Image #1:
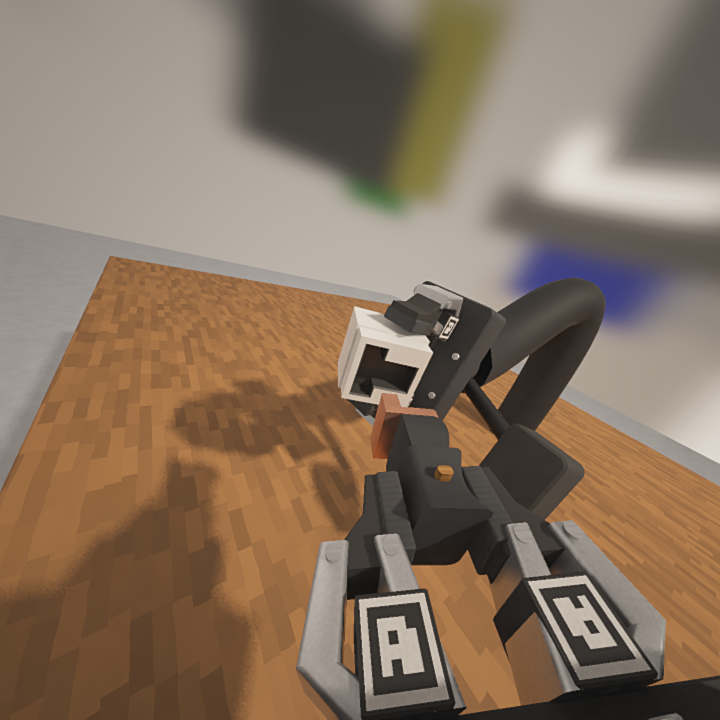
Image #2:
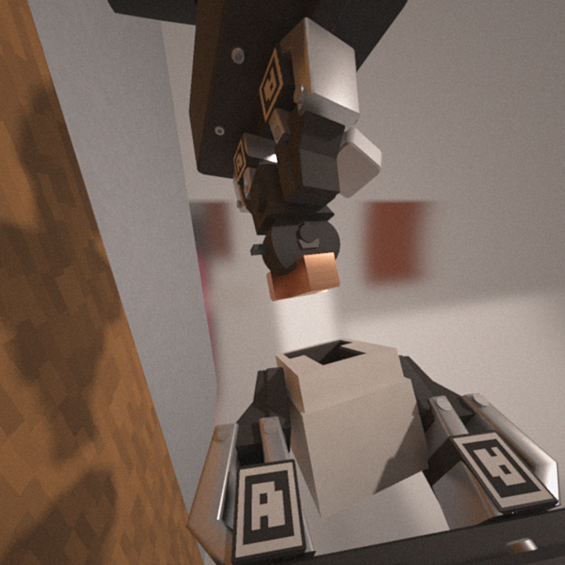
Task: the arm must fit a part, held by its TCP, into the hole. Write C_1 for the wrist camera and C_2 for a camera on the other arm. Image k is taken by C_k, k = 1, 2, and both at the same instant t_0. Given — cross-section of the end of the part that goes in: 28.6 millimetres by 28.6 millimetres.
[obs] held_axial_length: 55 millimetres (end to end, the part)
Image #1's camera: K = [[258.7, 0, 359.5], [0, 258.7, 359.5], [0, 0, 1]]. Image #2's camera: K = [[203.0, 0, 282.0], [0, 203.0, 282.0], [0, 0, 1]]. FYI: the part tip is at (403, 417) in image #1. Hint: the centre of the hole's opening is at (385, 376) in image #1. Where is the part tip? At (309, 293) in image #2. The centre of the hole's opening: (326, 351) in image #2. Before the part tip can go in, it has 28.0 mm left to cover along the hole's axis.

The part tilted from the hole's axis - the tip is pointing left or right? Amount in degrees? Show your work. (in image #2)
Tip at (309, 293)
30 mm back along its center line: (296, 231)
If it were straight, that would be at (296, 231)
The difference has a component of 0.4 px left
At about 2.14 px/mm, that's 0.4 / 2.14 = 0.2 mm
Its back end leans asin(0.2 / 30) = 0° that way
=> 0°

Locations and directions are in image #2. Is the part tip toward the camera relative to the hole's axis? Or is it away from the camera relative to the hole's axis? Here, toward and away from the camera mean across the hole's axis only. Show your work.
Image #2: tip at (309, 293), hole at (326, 351)
Image #1: tip at (403, 417), hole at (385, 376)
Let g be the gap along the axis, d the offset away from image #2's camera, and s the offset to the right in image #2
s ≈ -2.1 mm
In image #2 it looks 25.5 mm out along the axis: 0.97 g + 0.24 d = 25.5
In image #1 it looks 21.9 mm out along the axis: 0.57 g - 0.68 d - 0.46 s = 21.9
Solving: g = 28.1 mm, d = -7.2 mm
=> toward

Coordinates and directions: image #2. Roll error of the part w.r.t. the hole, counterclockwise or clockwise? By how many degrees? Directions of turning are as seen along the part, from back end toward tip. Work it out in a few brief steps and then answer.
Across its tip, its midline runs from (282, 298) to (334, 289)
Matched to the hole, that would run from (281, 298) to (336, 288)
So it's rolled about 7° counterclockwise
=> counterclockwise, 7°

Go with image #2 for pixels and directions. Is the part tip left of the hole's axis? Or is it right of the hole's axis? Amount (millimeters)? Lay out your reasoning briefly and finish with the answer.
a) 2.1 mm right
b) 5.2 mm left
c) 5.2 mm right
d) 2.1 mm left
Tip at (309, 293), hole at (326, 351)
Gap along the axis ≈ 28.0 mm
Pushed straight in, it lands at (322, 356)
Its miss has a component of 4.7 px left
Scale that way ≈ 2.23 px/mm
Offset = 4.7 / 2.23 = 2.1 mm
=> d

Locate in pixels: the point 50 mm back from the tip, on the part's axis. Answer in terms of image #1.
(436, 521)

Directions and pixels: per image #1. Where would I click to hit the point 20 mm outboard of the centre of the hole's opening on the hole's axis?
(392, 397)

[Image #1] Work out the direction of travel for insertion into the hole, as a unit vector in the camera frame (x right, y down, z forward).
[-0.08, -0.50, 0.86]

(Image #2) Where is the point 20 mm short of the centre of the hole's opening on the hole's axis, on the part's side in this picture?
(317, 309)

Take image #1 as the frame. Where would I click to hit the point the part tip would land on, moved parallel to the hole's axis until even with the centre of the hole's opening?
(392, 384)
